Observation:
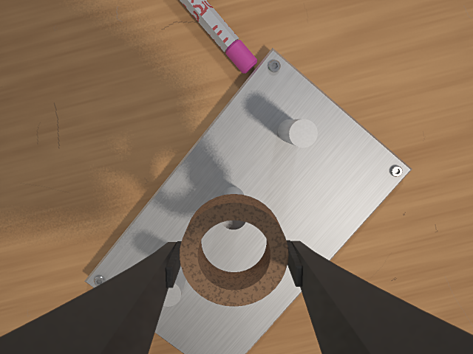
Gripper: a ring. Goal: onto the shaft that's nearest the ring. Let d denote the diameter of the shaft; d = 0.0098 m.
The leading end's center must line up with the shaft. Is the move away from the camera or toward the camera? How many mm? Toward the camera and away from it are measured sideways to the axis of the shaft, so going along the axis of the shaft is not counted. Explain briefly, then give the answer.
Leading end at [233, 241], shaft at [233, 216]
Gap along the axis ≈ 10.9 mm
Pushed straight on, it lands at [233, 231]
Its miss has a component of 14.9 px away from the camera
Scale that way ≈ 2.73 px/mm
Offset = 14.9 / 2.73 = 5.5 mm
Answer: toward, 5.5 mm

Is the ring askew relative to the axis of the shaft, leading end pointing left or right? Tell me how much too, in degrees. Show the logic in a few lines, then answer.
Leading end at [233, 241]
10 mm back along its center line: [234, 251]
If it were straight, that would be at [234, 252]
The difference has a component of 0.0 px right
At about 3.33 px/mm, that's 0.0 / 3.33 = 0.0 mm
Its rear end leans asin(0.0 / 10) = 0° that way
Answer: 0°

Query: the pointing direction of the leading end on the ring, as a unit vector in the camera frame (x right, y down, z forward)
[-0.01, -0.15, 0.99]

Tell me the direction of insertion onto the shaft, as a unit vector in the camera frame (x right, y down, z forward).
[-0.01, -0.15, 0.99]
